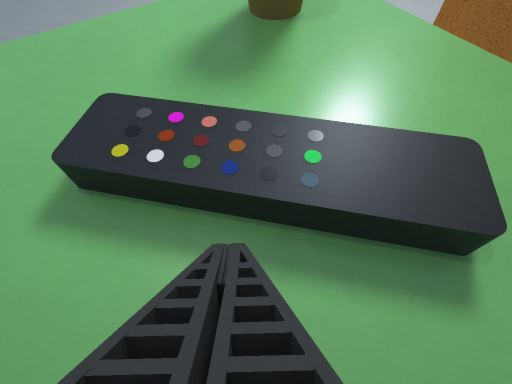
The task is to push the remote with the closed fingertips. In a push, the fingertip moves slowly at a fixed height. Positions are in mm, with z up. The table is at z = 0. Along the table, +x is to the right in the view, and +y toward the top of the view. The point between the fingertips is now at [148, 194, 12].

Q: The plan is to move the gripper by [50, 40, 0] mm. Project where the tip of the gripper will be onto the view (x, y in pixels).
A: [352, 167]

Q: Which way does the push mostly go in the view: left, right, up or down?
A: right

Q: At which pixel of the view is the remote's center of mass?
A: [264, 164]

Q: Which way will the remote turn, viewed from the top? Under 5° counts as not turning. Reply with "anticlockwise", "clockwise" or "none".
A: anticlockwise

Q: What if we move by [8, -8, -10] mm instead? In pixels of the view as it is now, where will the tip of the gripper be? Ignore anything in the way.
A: [254, 289]

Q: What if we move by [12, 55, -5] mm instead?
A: [262, 150]

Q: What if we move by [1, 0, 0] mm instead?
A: [233, 259]

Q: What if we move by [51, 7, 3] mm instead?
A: [373, 235]
